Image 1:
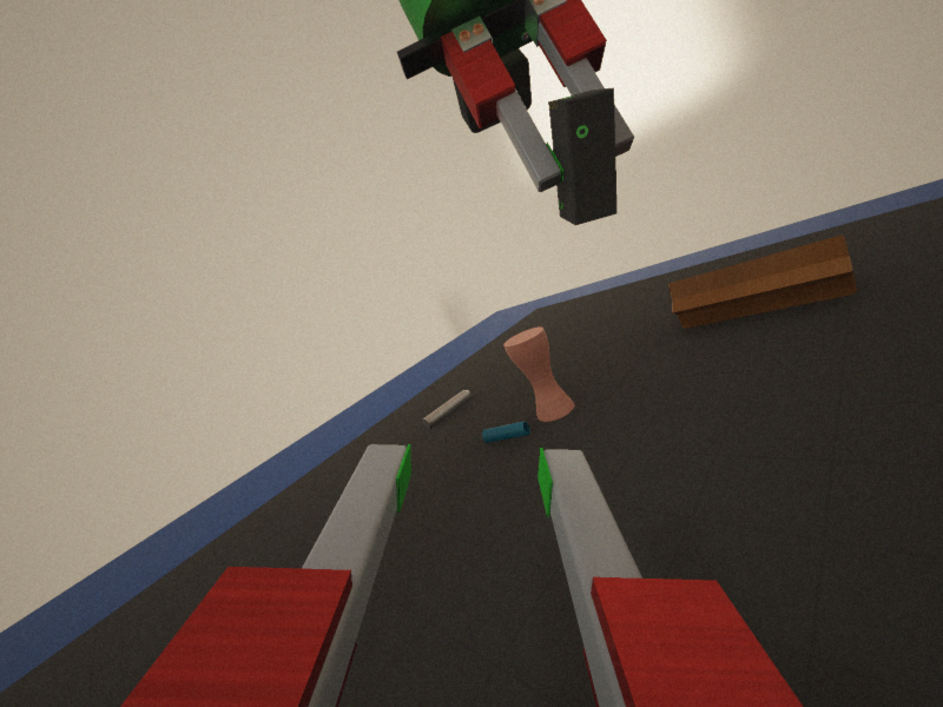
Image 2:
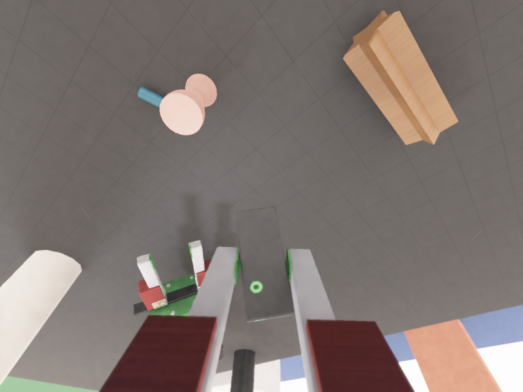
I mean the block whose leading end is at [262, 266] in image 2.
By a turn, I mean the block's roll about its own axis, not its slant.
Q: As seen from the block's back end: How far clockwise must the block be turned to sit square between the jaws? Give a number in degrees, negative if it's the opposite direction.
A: +10
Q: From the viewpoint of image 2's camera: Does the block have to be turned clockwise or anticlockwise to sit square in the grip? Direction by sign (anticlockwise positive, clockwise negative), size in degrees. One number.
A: -10
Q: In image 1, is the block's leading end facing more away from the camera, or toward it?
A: Toward
